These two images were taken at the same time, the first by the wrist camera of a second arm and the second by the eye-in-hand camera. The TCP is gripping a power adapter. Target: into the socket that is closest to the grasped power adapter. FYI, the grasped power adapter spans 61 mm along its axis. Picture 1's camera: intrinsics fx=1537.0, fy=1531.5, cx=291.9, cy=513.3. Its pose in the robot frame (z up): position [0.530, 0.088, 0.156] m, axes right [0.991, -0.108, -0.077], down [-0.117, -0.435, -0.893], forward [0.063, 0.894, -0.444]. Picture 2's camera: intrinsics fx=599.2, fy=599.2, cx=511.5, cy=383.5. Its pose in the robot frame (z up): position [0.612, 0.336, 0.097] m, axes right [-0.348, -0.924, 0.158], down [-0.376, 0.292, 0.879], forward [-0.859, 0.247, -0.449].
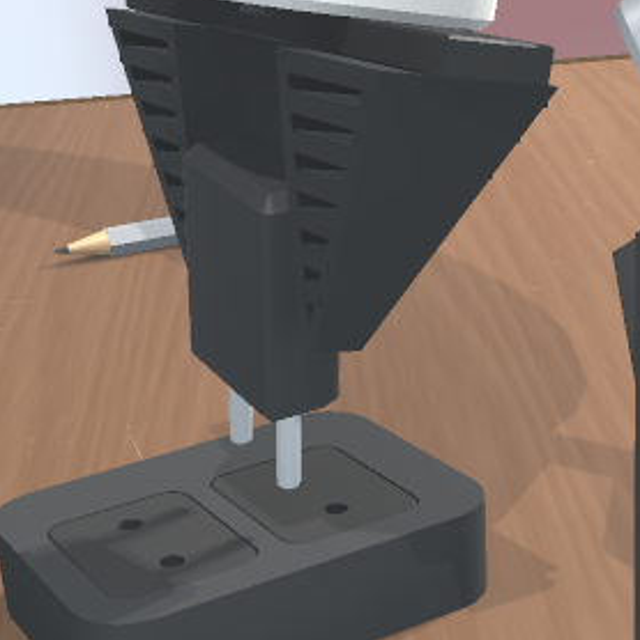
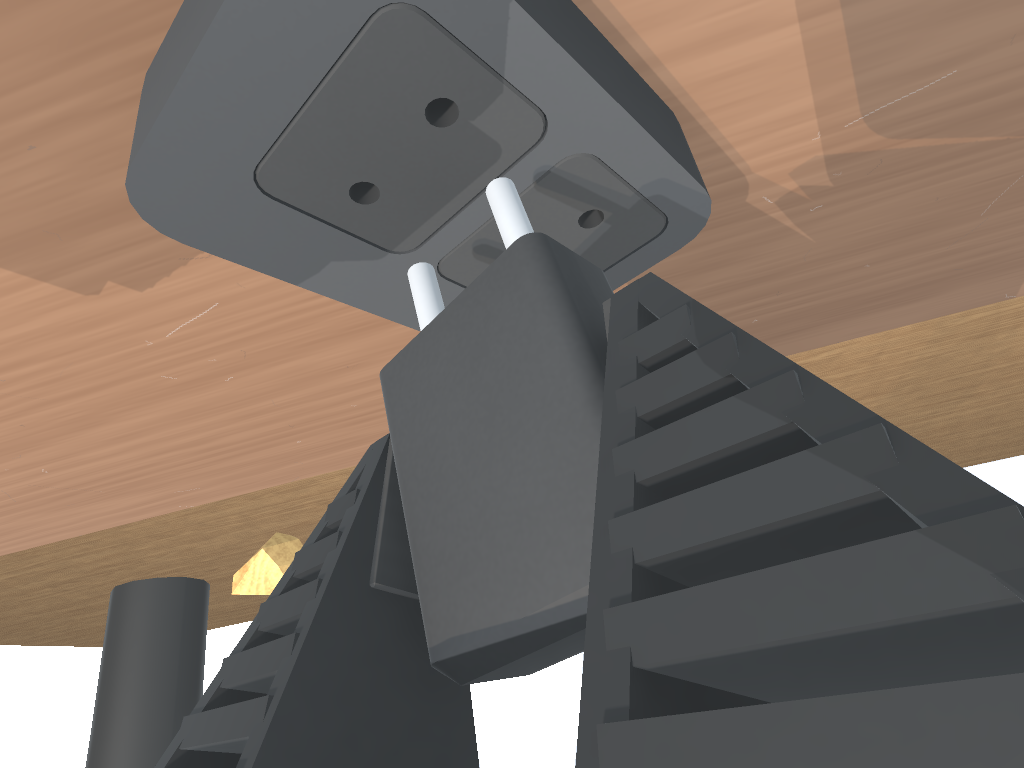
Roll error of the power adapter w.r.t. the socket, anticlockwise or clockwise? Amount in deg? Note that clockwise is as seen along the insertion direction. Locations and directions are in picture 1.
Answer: 0°
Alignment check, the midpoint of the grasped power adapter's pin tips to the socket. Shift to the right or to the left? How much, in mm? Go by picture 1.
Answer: Right, 9 mm
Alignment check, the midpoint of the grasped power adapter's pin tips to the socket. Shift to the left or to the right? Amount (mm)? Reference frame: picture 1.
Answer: Right, 9 mm
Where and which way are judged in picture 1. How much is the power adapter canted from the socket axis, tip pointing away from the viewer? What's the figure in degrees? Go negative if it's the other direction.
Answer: 7
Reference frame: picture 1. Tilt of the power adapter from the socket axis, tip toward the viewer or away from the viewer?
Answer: Away
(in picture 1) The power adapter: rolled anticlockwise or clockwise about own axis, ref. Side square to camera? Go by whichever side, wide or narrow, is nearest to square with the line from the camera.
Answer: Anticlockwise
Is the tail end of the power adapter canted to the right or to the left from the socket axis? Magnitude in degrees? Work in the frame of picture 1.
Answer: Right, 4°
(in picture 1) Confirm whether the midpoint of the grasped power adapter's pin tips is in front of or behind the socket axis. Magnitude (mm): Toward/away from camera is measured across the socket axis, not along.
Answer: In front, 5 mm
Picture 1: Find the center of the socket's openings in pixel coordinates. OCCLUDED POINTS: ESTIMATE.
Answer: (311, 491)
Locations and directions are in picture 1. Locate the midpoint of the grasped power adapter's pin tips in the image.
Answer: (264, 461)
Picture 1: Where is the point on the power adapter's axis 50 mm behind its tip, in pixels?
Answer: (261, 221)
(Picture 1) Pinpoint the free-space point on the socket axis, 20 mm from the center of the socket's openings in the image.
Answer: (304, 399)
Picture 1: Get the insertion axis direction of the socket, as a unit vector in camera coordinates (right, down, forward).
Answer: [0.08, 0.89, 0.44]
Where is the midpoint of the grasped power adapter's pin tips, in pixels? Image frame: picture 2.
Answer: (457, 231)
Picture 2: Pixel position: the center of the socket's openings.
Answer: (401, 155)
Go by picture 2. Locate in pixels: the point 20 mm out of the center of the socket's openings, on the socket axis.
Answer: (412, 260)
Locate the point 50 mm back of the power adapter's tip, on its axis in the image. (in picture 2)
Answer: (554, 536)
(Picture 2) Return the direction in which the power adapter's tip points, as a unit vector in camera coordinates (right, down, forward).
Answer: [-0.26, -0.81, 0.53]
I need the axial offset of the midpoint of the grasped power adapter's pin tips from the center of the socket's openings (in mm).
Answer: 10 mm
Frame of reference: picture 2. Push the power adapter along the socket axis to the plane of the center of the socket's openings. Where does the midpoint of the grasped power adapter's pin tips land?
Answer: (450, 185)
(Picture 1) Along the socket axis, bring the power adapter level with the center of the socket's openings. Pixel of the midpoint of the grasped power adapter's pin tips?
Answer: (268, 505)
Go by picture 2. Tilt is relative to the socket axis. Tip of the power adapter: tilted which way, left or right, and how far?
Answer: 6° to the left
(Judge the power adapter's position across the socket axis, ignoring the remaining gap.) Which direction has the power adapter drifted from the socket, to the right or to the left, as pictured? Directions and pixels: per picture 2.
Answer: It has drifted to the right.
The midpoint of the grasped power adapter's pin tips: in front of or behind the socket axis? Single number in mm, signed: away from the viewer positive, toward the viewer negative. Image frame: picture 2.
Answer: 7
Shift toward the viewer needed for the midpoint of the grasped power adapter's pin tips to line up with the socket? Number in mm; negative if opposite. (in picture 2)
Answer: 7
